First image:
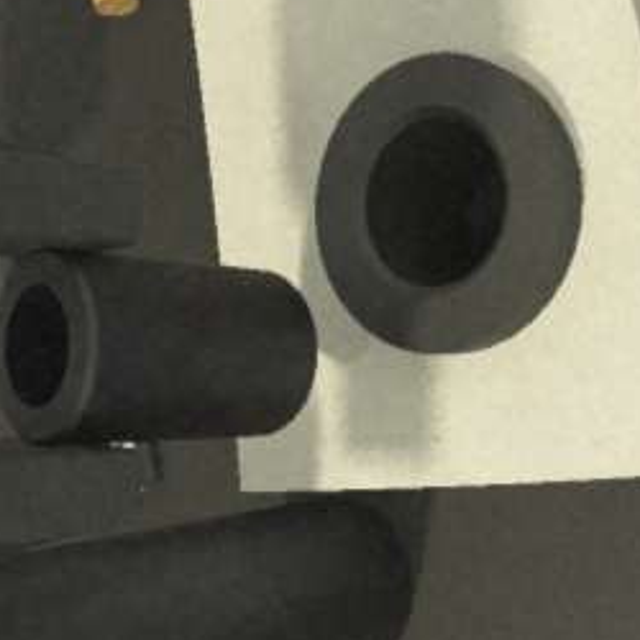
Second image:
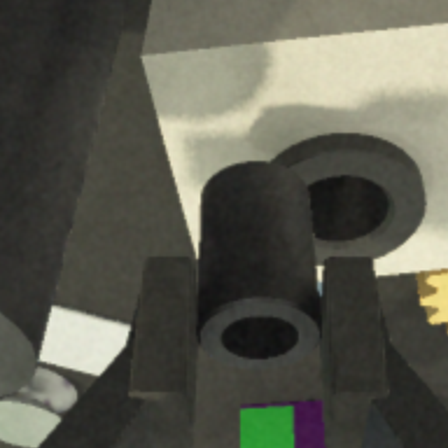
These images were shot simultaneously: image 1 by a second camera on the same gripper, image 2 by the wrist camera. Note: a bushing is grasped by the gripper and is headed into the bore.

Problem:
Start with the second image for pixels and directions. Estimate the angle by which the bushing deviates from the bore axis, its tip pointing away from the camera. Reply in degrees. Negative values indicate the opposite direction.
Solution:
0

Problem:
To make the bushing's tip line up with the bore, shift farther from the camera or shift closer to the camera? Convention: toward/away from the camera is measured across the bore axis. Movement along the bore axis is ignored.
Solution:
Farther

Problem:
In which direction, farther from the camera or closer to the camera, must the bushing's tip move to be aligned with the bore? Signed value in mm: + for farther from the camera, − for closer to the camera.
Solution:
17.5

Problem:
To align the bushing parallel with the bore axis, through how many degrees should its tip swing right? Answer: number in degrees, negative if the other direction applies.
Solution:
2

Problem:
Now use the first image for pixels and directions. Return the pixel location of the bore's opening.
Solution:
(426, 200)

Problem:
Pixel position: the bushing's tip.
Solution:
(255, 353)

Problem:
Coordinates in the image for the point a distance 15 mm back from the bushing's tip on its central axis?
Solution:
(154, 349)

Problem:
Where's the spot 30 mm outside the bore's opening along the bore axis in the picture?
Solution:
(238, 162)

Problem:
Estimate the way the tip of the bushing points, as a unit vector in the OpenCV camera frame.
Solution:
[0.82, 0.02, 0.58]

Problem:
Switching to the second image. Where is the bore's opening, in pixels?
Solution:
(341, 214)

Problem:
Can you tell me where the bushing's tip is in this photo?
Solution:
(254, 200)

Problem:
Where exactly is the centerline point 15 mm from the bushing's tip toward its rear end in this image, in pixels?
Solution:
(257, 265)

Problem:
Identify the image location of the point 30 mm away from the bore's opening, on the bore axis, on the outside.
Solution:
(352, 336)

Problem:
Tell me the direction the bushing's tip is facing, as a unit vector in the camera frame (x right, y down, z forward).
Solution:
[-0.03, -0.61, 0.79]

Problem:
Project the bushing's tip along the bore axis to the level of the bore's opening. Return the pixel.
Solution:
(255, 155)

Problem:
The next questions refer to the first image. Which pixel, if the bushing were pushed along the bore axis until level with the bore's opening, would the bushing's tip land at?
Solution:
(320, 352)
